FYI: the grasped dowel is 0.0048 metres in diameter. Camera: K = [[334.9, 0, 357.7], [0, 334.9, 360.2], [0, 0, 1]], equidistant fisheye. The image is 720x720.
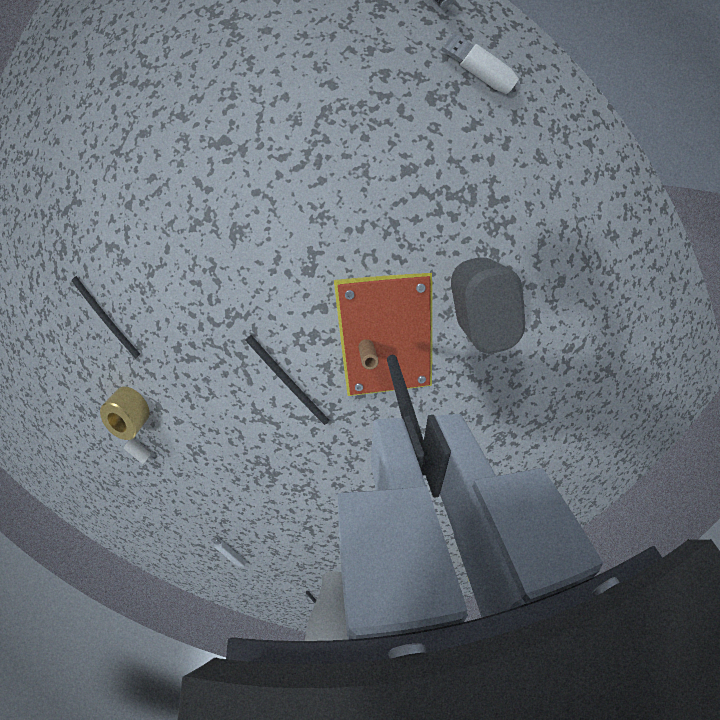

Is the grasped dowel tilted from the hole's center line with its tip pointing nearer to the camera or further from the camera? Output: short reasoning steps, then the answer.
Tip at [392, 359]
50 mm back along its center line: [411, 425]
If it were straight, that would be at [418, 428]
The difference has a component of 5.1 px nearer to the camera
At about 2.35 px/mm, that's 5.1 / 2.35 = 2.2 mm
Its rear end leans asin(2.2 / 50) = 3° that way, so its tip points further from the camera
Answer: Further
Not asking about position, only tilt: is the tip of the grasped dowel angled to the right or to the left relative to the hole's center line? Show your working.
Tip at [392, 359]
50 mm back along its center line: [411, 425]
If it were straight, that would be at [418, 428]
The difference has a component of 5.9 px to the left
At about 3.11 px/mm, that's 5.9 / 3.11 = 1.9 mm
Its rear end leans asin(1.9 / 50) = 2° that way, so its tip points to the right
Answer: Right
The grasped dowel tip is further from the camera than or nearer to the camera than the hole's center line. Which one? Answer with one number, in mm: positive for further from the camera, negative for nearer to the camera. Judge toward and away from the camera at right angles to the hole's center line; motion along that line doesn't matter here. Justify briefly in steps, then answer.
Tip at [392, 359], hole at [370, 362]
Gap along the axis ≈ 10.8 mm
Pushed straight in, it lands at [388, 349]
Its miss has a component of 7.0 px nearer to the camera
Scale that way ≈ 1.85 px/mm
Offset = 7.0 / 1.85 = 3.8 mm
Answer: -3.8
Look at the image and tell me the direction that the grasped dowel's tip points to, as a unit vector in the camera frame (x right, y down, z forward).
[-0.03, -0.42, 0.91]
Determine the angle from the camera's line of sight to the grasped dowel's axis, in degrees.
26°
